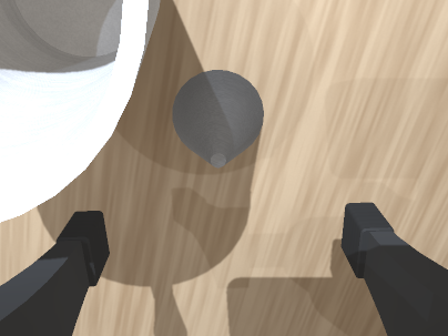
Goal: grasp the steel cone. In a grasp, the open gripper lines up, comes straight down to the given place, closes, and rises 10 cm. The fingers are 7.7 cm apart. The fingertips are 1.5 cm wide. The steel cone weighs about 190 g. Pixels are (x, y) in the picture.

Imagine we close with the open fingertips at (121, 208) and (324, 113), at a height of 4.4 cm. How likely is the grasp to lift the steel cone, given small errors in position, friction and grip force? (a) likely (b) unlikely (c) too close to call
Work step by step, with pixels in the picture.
Way in: clear.
The fingers overlap it by 0.7 cm from their tips.
Width at the pads: 0.9 cm
Once gripped, the pads press on it about 20° from head-on.
Weight: about 190 g
Center of mass: (218, 126), 0.0 cm horizontally from the middle of where it's gripped
The pads can hold that.
Answer: a
